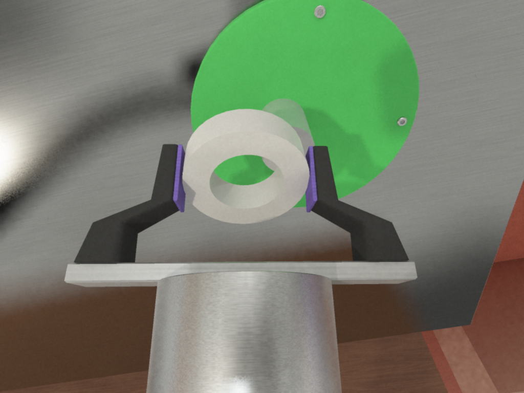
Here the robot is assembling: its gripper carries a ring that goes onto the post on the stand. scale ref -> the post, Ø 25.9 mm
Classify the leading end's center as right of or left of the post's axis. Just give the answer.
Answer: left
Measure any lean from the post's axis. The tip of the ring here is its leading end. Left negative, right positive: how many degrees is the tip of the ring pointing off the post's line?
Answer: -2°
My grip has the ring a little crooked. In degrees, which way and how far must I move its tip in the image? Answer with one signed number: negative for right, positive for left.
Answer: -2°
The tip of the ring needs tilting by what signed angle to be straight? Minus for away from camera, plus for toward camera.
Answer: -7°
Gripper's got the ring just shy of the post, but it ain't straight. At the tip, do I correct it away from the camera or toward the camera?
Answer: Away
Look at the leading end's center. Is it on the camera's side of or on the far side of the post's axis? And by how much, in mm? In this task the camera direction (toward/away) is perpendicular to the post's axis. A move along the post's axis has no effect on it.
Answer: camera's side, 12.2 mm
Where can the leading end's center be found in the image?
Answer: [245, 160]
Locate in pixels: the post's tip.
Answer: [287, 151]
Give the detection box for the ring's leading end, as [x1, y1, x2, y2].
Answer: [185, 108, 303, 200]
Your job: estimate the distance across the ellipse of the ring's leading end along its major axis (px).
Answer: 118 px
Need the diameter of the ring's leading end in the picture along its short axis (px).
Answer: 91 px
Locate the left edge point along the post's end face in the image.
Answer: [261, 153]
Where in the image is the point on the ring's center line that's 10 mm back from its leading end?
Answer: [246, 177]
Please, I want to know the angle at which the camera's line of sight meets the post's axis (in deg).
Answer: 32°
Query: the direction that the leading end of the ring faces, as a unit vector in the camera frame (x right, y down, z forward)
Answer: [-0.09, -0.72, 0.69]
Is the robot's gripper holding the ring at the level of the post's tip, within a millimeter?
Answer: no
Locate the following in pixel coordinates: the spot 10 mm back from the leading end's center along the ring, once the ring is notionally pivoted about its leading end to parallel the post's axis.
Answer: [245, 175]
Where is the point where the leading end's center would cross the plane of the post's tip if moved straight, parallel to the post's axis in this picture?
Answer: [245, 132]
